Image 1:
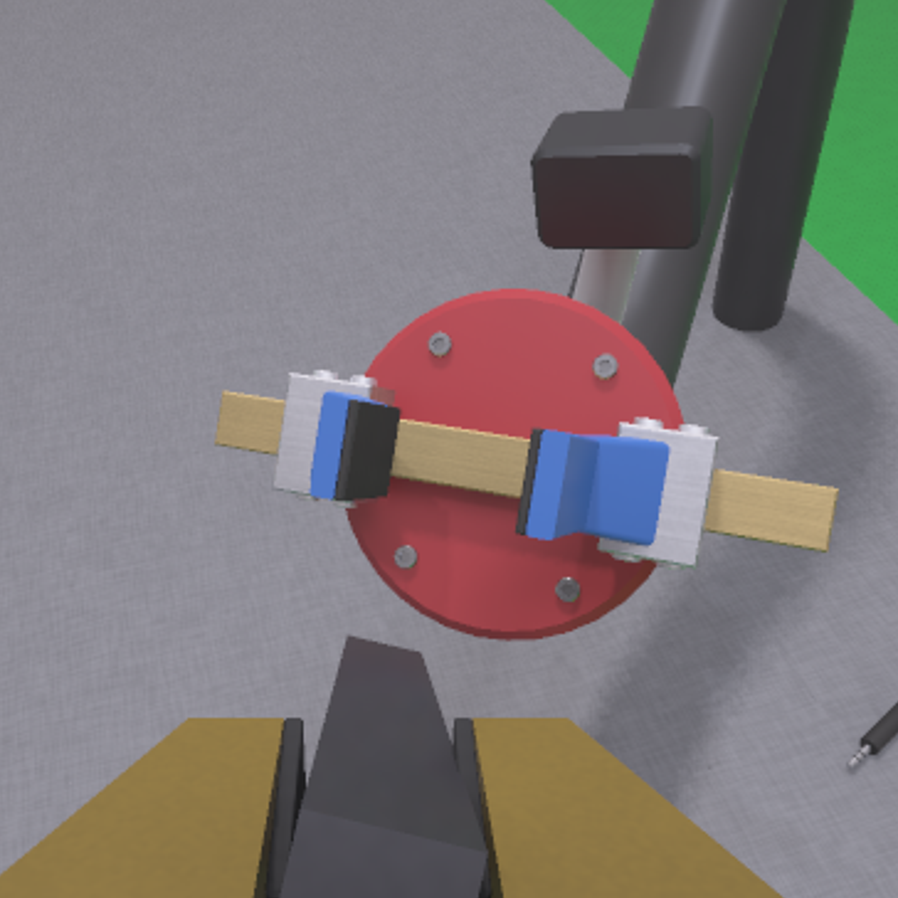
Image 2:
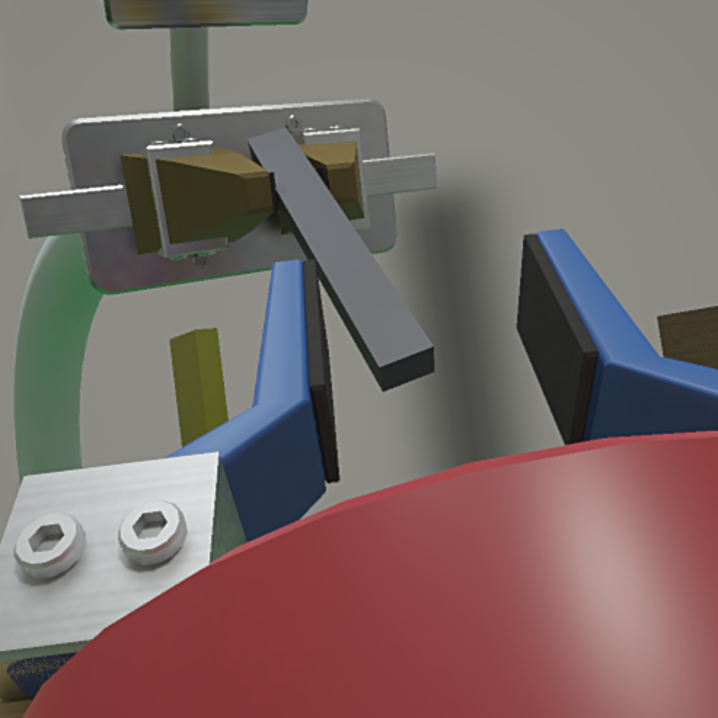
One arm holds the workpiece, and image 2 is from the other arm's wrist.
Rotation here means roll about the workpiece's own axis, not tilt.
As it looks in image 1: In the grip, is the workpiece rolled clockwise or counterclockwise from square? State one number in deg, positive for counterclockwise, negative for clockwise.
-13

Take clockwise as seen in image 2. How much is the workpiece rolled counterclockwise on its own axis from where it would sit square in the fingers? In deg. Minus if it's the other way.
13
